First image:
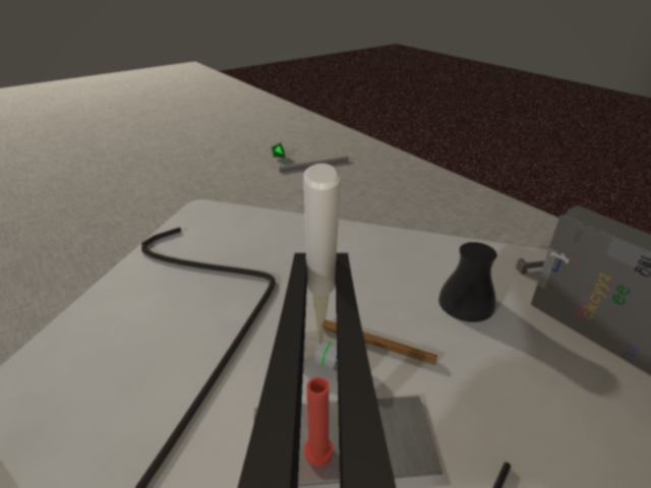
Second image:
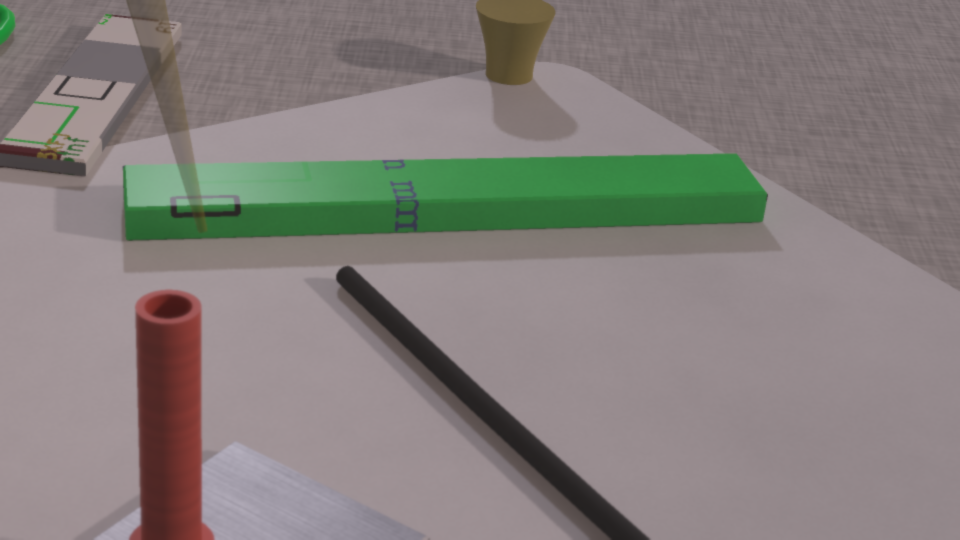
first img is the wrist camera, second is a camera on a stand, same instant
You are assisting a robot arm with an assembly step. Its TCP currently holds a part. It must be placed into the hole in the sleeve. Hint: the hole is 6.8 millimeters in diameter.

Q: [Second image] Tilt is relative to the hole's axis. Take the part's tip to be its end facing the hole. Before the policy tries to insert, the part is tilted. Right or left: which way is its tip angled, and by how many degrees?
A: Right, 13 degrees
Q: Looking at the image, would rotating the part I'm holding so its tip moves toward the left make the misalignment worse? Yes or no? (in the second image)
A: No
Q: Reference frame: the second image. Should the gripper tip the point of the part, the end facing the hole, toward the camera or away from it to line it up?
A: Away from it
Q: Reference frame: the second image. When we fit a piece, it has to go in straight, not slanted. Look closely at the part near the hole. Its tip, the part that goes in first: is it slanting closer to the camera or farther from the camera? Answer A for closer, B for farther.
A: A
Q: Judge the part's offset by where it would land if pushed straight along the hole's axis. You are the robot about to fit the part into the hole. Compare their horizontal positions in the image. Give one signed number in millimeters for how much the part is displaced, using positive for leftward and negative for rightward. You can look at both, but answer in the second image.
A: -4.8 mm
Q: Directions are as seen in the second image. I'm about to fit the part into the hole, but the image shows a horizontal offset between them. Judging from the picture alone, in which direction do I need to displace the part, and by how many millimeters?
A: Left, 4.8 mm.
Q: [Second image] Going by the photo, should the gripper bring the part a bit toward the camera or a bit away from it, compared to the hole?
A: A bit away from the camera, 6.9 mm.
